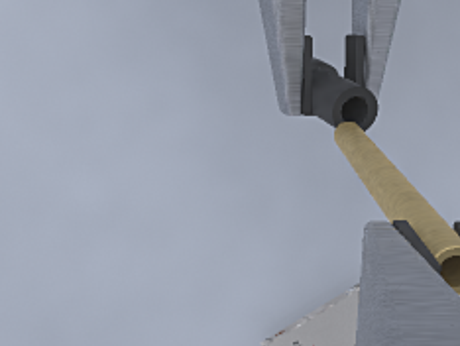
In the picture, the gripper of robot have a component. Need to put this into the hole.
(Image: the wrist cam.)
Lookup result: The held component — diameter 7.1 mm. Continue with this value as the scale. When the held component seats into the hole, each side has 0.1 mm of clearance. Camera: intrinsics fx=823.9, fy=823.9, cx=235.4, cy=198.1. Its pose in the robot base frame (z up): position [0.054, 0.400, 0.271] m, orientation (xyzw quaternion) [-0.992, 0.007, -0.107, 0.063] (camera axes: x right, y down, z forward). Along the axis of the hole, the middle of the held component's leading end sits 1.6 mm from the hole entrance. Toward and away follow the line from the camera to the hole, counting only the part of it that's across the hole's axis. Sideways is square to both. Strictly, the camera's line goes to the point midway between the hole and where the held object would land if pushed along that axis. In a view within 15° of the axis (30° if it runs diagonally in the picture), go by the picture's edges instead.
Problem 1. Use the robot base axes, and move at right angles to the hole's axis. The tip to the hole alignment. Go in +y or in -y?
+y
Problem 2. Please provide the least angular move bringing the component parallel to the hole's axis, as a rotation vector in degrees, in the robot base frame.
[4, 15, 7]
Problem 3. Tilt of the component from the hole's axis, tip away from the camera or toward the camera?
Away
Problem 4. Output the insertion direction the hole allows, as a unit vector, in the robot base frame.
[-0.09, 0.45, -0.89]
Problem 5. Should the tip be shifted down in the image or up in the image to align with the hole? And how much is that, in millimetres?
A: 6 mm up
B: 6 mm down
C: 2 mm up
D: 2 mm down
A
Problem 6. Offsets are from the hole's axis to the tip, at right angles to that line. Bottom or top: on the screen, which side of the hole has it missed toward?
bottom
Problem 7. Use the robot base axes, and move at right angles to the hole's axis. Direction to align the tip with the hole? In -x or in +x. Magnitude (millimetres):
2 mm +x
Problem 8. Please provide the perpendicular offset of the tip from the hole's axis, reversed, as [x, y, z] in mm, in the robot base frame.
[2.0, 5.4, 2.5]
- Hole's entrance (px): (355, 111)
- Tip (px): (347, 135)
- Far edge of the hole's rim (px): (366, 117)
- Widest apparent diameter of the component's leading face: 29 px
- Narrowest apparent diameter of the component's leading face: 27 px
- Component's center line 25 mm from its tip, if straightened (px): (393, 164)
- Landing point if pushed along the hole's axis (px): (345, 133)
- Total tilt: 17 degrees
